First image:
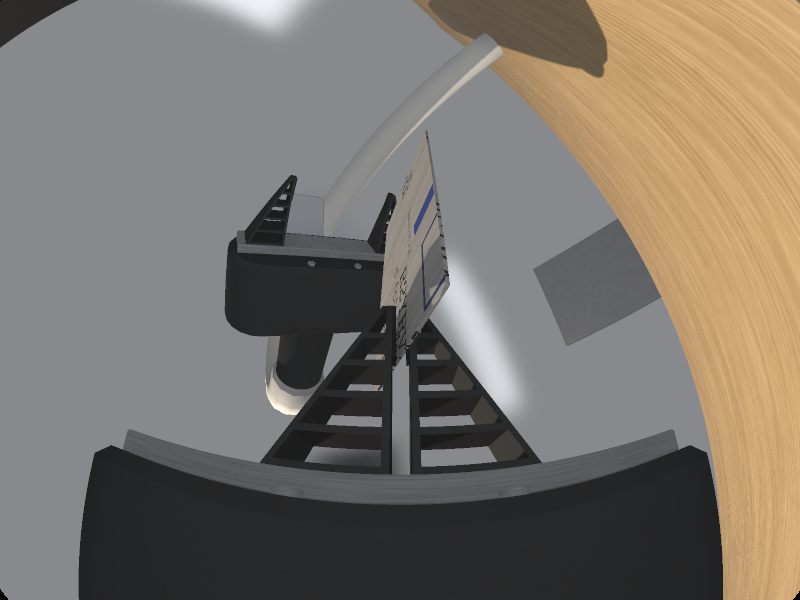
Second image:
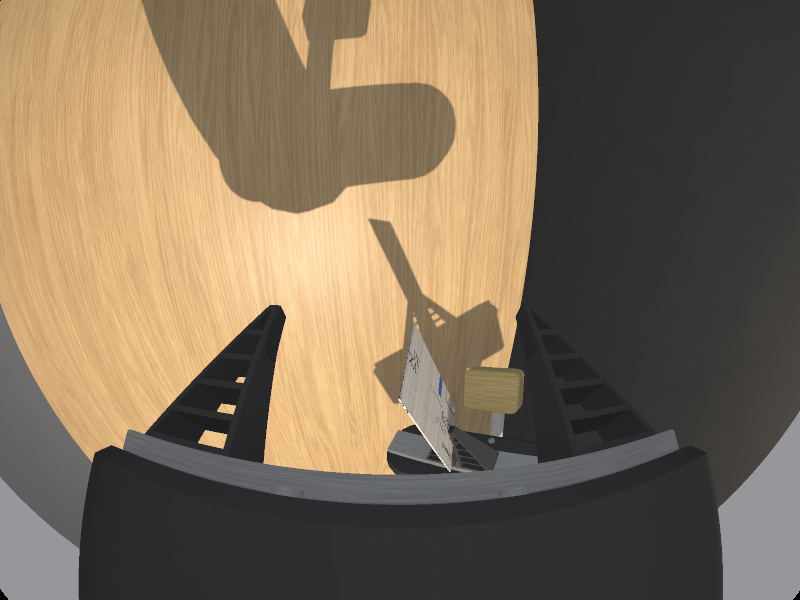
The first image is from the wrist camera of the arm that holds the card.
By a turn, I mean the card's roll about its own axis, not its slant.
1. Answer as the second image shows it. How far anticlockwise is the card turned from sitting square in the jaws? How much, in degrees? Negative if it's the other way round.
18
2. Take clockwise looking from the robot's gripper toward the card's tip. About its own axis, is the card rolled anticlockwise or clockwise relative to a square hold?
clockwise
